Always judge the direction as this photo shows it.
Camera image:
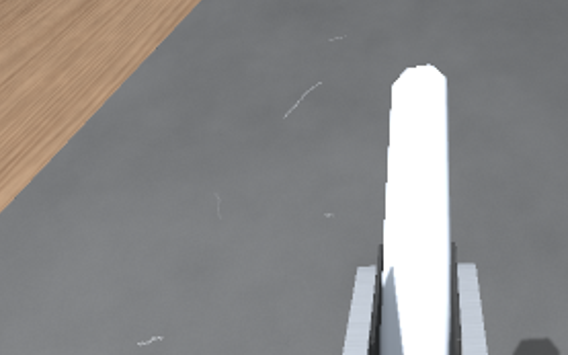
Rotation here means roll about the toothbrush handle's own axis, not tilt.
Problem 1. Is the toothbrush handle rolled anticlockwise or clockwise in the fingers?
Anticlockwise
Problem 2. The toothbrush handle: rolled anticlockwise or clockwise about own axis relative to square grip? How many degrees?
14° anticlockwise
